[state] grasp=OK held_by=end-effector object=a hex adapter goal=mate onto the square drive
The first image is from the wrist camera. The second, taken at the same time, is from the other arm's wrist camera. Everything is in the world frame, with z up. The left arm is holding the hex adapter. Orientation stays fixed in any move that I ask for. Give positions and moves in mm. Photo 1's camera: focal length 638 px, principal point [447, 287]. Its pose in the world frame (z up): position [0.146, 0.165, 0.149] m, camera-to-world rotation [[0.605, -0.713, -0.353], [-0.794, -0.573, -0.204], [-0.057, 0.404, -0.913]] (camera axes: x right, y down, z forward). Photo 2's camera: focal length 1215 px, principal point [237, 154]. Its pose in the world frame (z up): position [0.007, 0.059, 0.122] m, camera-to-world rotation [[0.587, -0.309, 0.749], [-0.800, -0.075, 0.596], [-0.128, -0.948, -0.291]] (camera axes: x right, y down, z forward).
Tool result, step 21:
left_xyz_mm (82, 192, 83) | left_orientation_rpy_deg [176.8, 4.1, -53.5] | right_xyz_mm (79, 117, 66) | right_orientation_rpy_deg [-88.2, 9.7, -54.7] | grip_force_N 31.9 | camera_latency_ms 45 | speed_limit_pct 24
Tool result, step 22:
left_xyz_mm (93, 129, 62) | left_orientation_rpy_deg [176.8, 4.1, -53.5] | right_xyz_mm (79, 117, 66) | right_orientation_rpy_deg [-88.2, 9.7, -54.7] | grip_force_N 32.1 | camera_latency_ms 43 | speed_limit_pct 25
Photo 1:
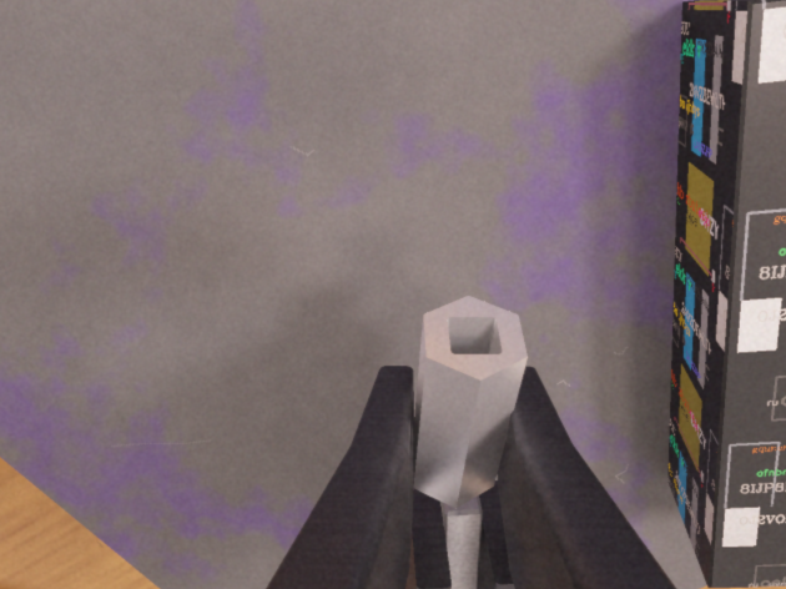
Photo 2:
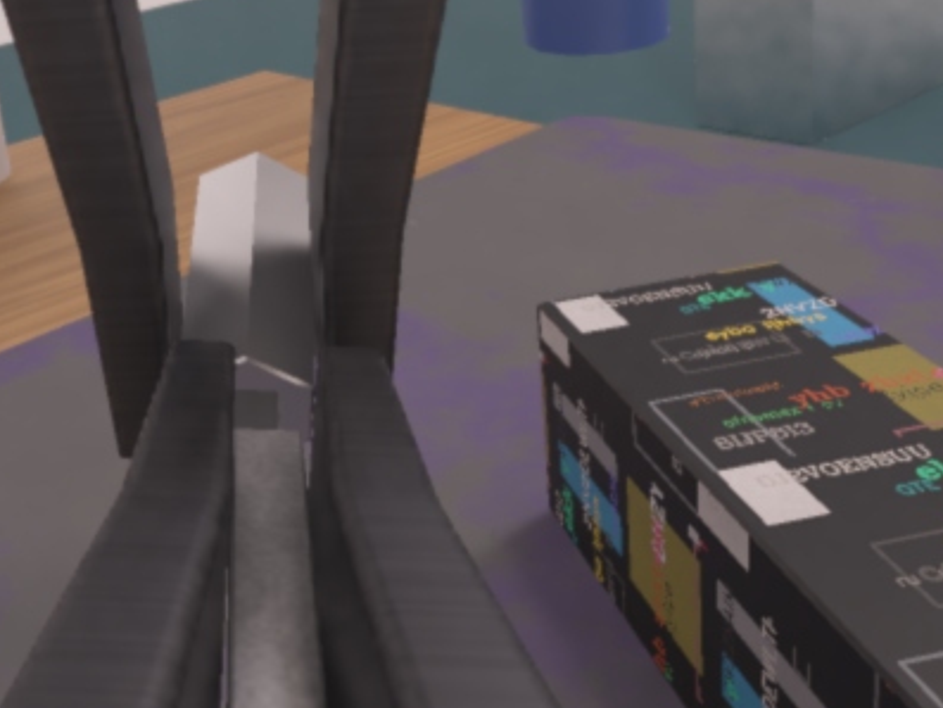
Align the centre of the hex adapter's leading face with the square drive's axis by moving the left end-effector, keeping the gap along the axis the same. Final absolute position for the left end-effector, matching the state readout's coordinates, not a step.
(94, 127, 62)

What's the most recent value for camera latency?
43 ms

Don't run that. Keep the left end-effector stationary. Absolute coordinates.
(93, 129, 62)
